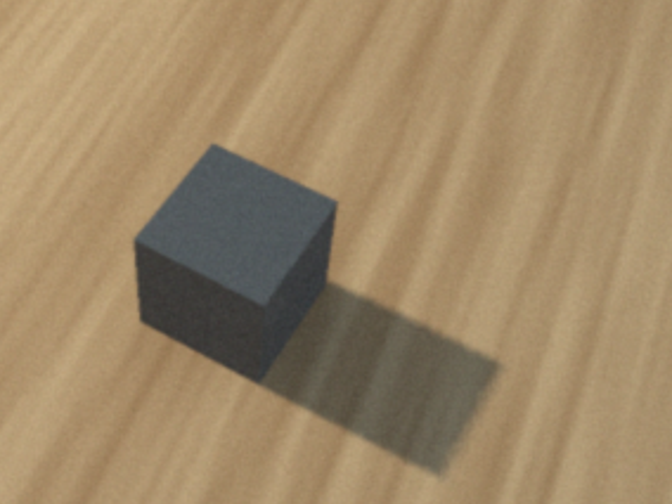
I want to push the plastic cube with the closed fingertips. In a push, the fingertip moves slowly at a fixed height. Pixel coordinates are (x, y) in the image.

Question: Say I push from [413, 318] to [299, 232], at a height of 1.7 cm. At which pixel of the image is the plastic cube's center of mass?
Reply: [235, 263]

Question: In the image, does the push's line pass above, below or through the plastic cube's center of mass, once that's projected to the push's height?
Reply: Above it

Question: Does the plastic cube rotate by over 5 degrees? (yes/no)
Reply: yes
